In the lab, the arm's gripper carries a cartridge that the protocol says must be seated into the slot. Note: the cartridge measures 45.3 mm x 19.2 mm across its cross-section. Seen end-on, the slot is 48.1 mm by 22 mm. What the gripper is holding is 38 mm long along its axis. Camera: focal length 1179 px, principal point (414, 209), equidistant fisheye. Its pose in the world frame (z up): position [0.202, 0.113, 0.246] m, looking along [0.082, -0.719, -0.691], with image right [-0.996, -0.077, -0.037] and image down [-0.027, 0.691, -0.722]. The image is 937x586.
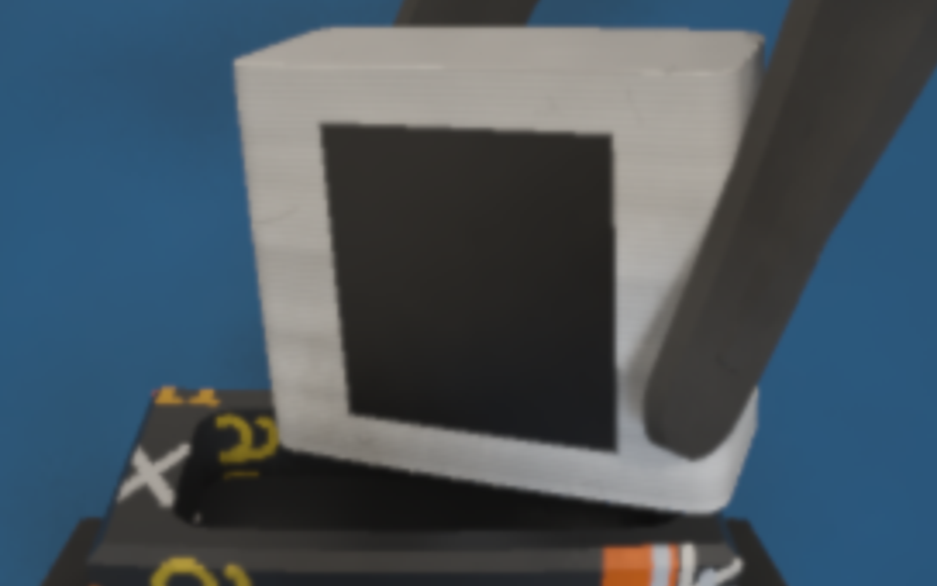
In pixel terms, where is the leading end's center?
(515, 434)
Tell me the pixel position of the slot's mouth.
(427, 466)
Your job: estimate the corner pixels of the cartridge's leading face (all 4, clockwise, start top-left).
(269, 445), (356, 366), (760, 416), (723, 517)
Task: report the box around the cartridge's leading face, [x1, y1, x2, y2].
[269, 366, 760, 517]
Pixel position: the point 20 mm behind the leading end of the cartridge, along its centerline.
(507, 243)
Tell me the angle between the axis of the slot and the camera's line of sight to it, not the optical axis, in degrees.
57
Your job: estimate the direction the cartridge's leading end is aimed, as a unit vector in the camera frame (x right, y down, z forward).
[0.07, 0.95, 0.30]
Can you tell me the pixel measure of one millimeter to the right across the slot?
10.2
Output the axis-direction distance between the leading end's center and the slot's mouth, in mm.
2
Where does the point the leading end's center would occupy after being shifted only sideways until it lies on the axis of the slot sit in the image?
(427, 444)
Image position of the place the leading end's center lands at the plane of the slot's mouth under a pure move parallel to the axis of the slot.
(514, 455)
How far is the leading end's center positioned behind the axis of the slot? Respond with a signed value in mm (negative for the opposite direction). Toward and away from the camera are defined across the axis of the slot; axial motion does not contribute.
2
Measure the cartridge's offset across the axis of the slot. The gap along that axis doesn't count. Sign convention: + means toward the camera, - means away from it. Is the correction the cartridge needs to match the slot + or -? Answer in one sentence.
The correction is +.
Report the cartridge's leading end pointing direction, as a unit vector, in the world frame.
[-0.07, 0.43, -0.90]
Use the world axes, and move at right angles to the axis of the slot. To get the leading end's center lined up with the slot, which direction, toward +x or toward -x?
+x
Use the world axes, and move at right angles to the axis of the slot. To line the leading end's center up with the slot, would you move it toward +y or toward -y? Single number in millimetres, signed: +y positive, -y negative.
2
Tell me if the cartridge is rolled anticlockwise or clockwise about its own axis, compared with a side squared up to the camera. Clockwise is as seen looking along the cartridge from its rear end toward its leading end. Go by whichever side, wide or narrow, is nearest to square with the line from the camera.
Clockwise
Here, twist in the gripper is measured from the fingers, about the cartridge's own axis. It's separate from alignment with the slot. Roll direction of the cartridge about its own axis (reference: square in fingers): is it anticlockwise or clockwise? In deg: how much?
29° anticlockwise
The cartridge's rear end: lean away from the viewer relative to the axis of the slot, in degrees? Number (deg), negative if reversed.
3
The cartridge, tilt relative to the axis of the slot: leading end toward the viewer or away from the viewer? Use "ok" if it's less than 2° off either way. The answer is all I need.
Toward
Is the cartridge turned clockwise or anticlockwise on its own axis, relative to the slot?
Clockwise
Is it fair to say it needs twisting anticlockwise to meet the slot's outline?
Yes
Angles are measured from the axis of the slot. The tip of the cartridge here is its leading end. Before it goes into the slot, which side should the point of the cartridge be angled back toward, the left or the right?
It should be angled back toward the left.
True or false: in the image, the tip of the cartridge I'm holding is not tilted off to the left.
True
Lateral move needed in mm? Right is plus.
-9 mm
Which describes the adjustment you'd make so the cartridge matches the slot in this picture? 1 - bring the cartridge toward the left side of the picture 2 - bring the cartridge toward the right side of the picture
1
